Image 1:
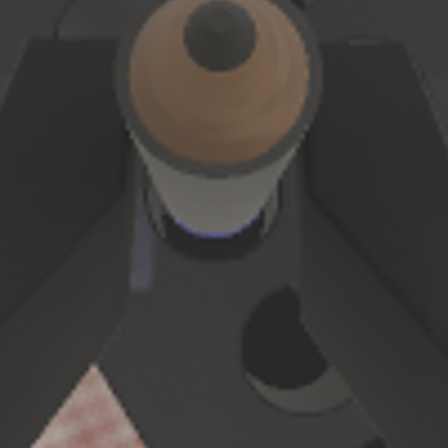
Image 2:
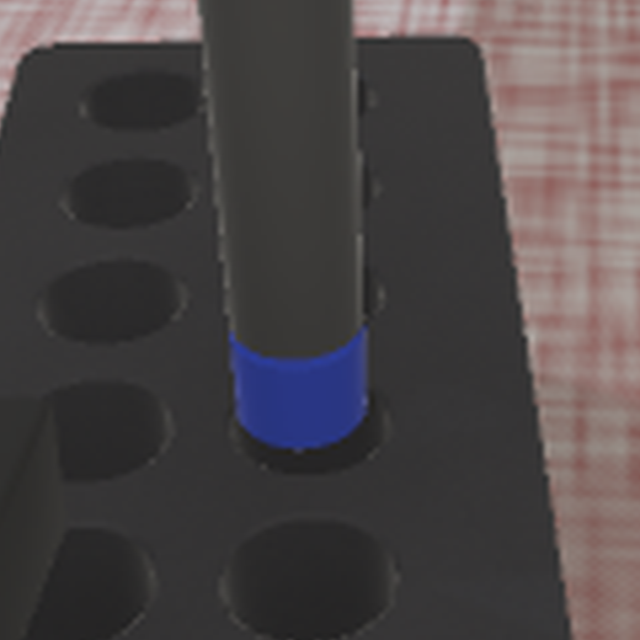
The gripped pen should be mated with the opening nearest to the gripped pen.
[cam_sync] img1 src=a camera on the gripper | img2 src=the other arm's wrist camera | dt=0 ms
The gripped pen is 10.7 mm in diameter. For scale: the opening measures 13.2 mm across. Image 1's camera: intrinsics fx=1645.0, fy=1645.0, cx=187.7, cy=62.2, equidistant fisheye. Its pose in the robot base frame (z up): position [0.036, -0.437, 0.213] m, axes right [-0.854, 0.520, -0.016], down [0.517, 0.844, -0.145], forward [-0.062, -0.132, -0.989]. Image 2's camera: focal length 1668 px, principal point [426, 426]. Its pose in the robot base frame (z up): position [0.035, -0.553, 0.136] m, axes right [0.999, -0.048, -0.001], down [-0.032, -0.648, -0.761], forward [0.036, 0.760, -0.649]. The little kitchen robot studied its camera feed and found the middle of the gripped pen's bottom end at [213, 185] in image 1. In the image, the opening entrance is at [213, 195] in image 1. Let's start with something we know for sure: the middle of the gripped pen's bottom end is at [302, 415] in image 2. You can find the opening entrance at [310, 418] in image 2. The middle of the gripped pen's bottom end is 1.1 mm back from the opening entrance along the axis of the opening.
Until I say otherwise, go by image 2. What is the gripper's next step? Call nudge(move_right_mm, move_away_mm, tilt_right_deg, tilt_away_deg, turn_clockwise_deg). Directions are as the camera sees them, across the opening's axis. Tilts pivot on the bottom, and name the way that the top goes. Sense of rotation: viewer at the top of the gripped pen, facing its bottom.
nudge(0.6, 0.7, 0, 0, 0)
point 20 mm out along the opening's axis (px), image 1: [213, 180]
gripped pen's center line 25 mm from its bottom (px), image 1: [214, 165]
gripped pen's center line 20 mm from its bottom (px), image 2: [289, 211]
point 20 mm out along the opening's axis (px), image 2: [298, 217]
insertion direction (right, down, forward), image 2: [0.00, 0.76, 0.65]
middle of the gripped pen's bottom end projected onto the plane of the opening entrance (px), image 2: [303, 425]
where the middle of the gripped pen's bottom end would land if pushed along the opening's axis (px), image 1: [213, 185]
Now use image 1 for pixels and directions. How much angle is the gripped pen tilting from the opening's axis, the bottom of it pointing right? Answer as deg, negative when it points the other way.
0
